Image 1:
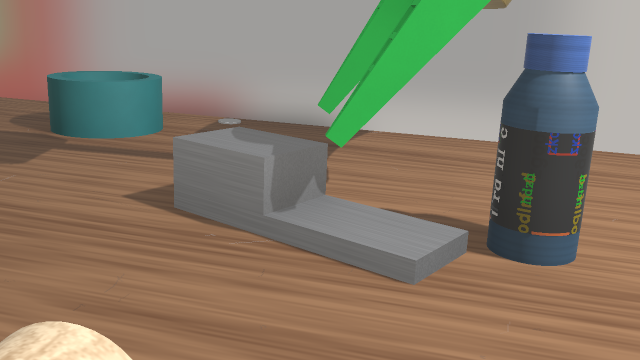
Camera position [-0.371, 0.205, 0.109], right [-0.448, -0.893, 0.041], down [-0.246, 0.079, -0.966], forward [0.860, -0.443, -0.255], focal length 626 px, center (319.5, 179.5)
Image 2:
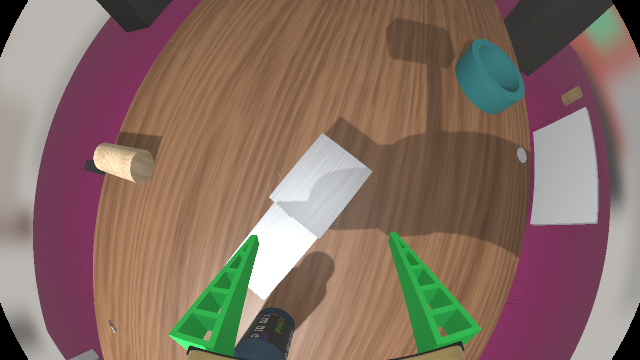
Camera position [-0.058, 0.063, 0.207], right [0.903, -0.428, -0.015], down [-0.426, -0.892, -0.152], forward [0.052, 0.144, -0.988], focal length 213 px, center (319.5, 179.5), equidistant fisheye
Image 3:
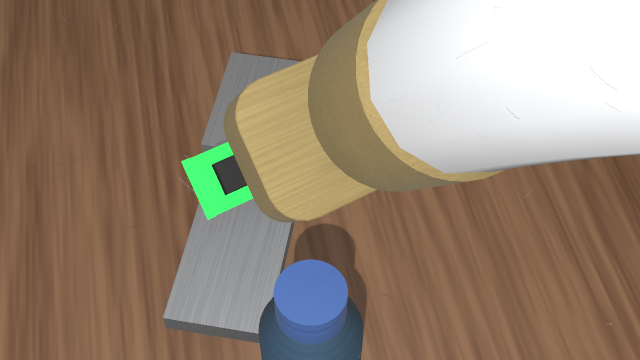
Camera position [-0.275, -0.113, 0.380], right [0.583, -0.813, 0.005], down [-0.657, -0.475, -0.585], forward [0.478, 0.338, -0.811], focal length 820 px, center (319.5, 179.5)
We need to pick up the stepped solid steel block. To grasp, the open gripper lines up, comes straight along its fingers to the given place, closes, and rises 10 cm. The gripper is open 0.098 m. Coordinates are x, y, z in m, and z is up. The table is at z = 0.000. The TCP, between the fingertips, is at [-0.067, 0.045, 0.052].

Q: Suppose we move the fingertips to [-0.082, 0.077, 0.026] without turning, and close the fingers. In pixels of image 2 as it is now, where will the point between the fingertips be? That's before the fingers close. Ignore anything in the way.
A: [291, 209]

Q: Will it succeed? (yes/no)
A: no
